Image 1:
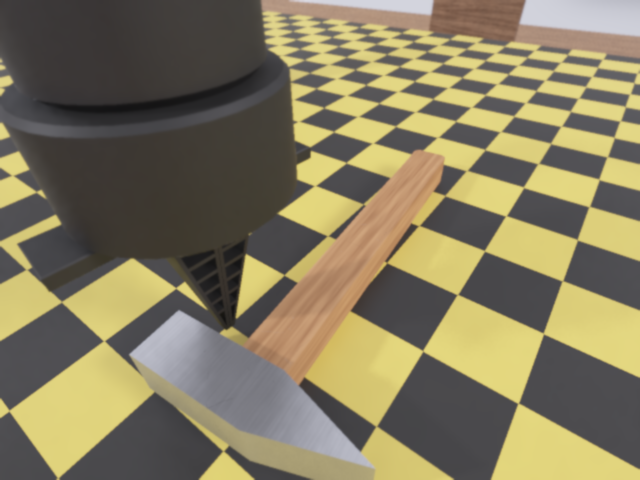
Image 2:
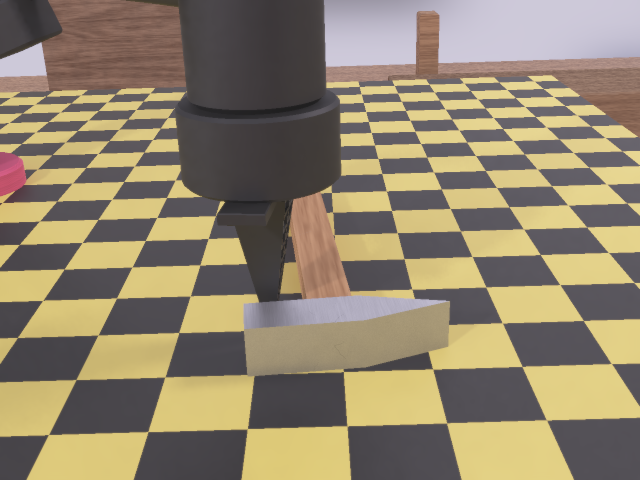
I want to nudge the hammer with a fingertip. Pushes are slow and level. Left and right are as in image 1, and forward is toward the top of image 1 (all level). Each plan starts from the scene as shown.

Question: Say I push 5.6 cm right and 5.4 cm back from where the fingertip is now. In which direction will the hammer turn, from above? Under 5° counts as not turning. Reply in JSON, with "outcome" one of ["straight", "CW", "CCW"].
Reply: {"outcome": "CW"}

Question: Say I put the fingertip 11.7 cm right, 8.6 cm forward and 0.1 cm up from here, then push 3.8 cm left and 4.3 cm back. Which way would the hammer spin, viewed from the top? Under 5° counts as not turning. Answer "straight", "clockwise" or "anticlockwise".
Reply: straight

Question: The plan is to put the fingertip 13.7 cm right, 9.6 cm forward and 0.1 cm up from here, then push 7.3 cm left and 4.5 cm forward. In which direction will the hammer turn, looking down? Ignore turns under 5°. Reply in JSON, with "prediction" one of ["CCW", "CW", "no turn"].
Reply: {"prediction": "CCW"}
